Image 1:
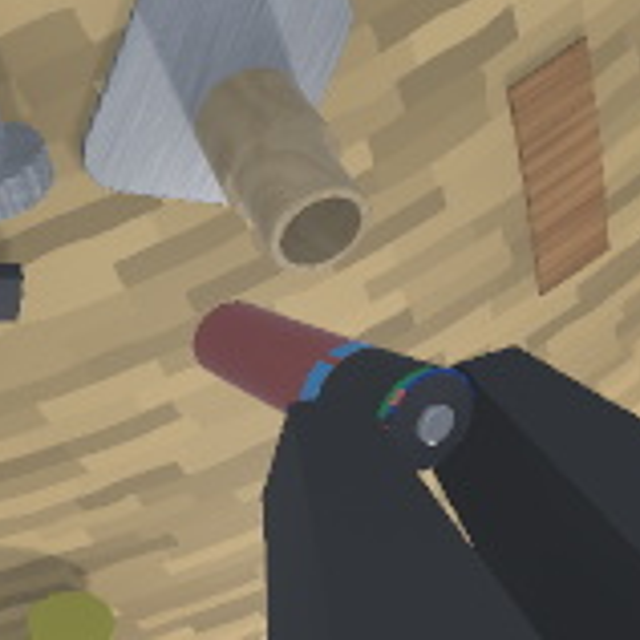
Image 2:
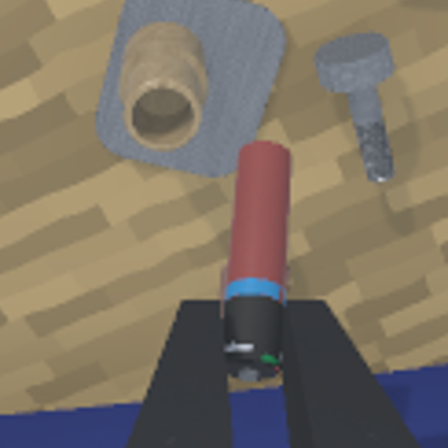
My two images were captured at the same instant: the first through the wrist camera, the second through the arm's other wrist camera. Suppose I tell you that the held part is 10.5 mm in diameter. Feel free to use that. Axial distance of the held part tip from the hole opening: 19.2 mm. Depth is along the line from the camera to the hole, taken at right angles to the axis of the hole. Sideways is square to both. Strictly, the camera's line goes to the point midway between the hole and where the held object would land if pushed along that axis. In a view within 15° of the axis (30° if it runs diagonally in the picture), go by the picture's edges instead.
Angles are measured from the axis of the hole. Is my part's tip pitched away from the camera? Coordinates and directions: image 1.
Yes.
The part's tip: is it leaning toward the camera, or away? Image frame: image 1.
away
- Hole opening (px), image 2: (162, 116)
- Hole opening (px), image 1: (321, 232)
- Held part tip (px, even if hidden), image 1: (229, 337)
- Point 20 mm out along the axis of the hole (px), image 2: (161, 157)
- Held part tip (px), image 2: (265, 155)
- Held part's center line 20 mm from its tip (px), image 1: (304, 371)
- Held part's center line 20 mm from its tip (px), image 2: (258, 246)
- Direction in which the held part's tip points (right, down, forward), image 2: [0.10, -0.88, 0.46]
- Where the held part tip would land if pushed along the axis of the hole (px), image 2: (256, 116)
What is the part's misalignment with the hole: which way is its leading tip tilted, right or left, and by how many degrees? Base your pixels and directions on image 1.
Left, 19.8 degrees
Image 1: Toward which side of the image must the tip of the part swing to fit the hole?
Right
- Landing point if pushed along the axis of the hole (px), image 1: (193, 251)
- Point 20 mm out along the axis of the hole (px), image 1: (372, 314)
